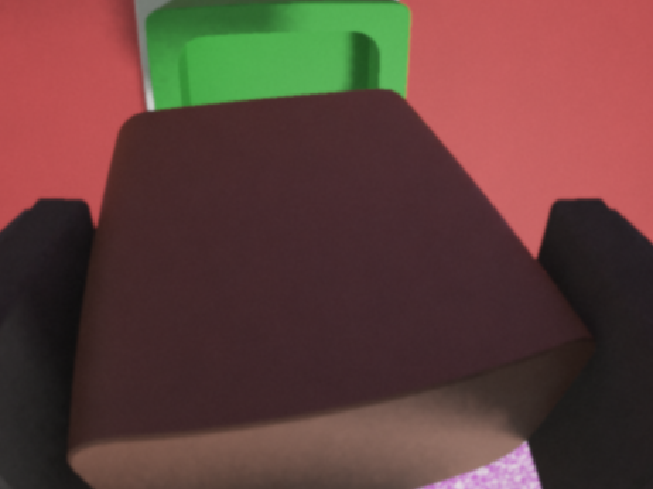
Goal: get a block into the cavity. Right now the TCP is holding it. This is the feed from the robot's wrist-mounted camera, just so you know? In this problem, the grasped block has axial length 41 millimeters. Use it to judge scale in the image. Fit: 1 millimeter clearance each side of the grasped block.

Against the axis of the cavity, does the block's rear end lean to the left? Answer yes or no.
no
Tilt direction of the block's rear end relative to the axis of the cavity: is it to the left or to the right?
right
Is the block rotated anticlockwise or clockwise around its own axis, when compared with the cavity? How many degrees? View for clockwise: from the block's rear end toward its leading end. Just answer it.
0°
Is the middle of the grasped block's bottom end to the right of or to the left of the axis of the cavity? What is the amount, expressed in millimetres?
left, 2 mm
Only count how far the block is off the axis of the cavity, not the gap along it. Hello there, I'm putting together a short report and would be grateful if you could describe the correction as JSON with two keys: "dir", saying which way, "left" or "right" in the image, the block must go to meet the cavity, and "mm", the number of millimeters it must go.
{"dir": "right", "mm": 2}
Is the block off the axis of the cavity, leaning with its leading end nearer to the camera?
yes
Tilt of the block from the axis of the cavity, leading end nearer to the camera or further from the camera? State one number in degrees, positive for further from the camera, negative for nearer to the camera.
-7
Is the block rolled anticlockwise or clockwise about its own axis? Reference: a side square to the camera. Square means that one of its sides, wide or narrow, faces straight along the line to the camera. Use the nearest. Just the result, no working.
clockwise
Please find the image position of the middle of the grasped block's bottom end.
[269, 176]
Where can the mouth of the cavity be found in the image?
[280, 94]
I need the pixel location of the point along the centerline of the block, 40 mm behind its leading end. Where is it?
[350, 460]
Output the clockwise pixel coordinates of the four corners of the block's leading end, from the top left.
[109, 114], [413, 85], [394, 223], [146, 257]
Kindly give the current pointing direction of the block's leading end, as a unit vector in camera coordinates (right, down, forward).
[-0.23, -0.57, 0.79]
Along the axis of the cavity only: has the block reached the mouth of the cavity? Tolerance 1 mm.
no
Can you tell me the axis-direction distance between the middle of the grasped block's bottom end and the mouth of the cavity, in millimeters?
36 mm
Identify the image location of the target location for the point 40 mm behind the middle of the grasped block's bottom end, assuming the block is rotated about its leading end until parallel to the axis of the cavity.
[280, 442]
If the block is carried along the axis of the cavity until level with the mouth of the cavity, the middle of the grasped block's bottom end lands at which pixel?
[268, 95]
